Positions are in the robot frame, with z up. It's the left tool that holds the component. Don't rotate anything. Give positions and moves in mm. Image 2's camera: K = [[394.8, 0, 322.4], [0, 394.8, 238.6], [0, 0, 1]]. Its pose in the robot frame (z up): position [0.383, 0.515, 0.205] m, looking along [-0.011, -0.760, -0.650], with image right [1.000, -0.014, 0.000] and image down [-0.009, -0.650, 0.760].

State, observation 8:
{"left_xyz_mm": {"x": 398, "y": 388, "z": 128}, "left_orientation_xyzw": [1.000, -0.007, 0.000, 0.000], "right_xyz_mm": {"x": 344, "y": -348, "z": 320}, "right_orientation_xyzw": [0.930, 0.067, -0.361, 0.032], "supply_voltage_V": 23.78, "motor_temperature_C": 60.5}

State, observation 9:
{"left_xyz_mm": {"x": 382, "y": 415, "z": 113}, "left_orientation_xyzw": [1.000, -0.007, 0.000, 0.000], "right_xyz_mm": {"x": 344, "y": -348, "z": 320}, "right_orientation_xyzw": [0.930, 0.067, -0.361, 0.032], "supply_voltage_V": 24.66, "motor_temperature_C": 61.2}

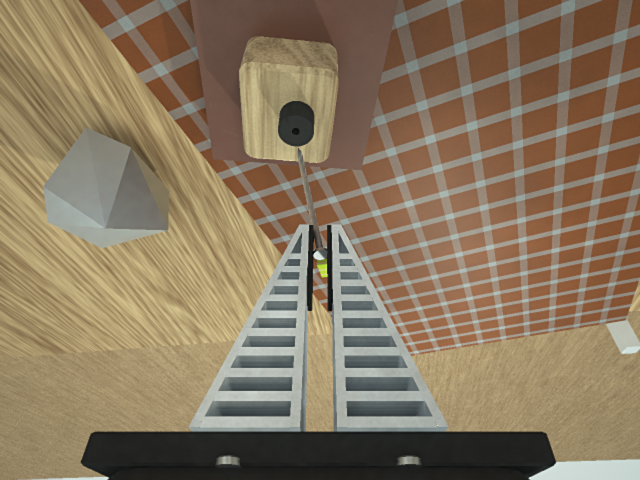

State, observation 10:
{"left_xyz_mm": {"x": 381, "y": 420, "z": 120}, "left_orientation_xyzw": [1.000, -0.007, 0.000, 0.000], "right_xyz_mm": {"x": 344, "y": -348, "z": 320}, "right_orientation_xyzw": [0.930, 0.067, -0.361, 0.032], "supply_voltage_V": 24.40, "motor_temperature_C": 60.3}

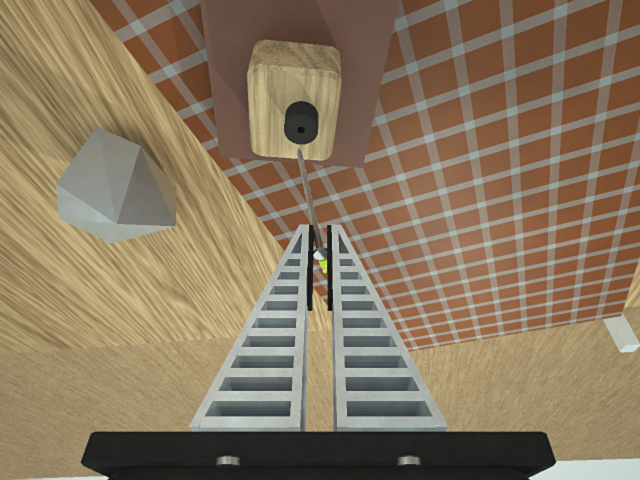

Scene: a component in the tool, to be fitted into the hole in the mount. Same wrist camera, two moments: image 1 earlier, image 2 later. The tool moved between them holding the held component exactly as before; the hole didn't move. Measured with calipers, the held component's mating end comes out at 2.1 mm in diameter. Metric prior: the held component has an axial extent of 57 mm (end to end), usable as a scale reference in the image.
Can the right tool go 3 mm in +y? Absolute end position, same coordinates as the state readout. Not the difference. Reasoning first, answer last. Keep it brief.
Now at {"x": 344, "y": -348, "z": 320}
Move by {"x": 0, "y": 3, "z": 0}
x: 344 + 0 = 344
y: -348 + 3 = -345
z: 320 + 0 = 320
Final answer: {"x": 344, "y": -345, "z": 320}
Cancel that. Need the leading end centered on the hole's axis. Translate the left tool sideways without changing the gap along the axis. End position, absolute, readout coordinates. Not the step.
{"x": 382, "y": 420, "z": 120}
